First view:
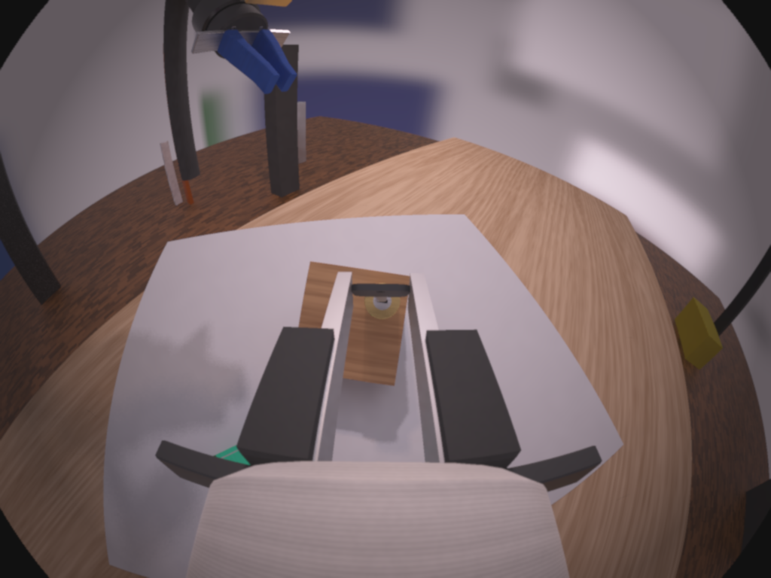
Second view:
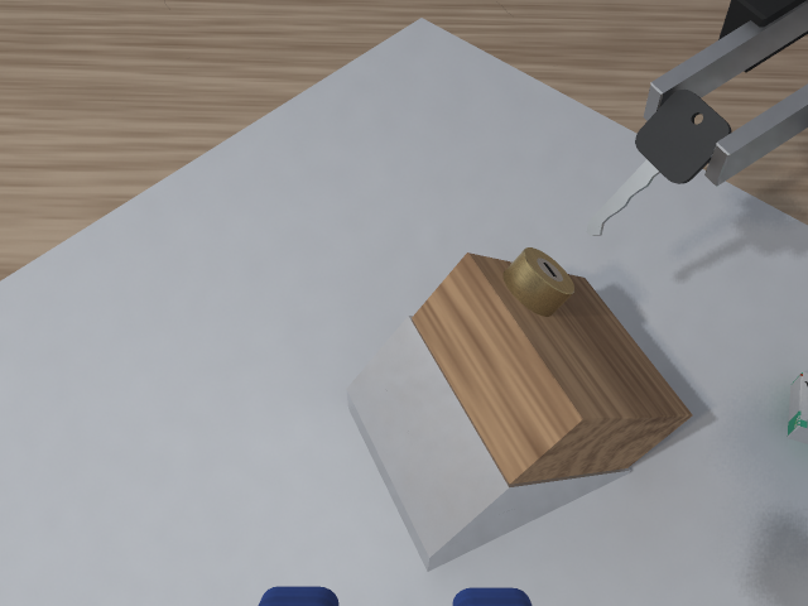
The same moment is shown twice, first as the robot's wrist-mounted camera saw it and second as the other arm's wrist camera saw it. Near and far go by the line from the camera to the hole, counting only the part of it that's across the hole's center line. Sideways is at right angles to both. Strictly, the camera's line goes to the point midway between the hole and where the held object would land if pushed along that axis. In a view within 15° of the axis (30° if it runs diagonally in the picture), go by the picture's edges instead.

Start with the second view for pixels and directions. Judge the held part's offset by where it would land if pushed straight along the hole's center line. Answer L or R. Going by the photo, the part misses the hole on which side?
R
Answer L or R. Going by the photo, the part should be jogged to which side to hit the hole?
L
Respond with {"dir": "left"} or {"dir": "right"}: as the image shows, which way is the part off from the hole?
{"dir": "right"}
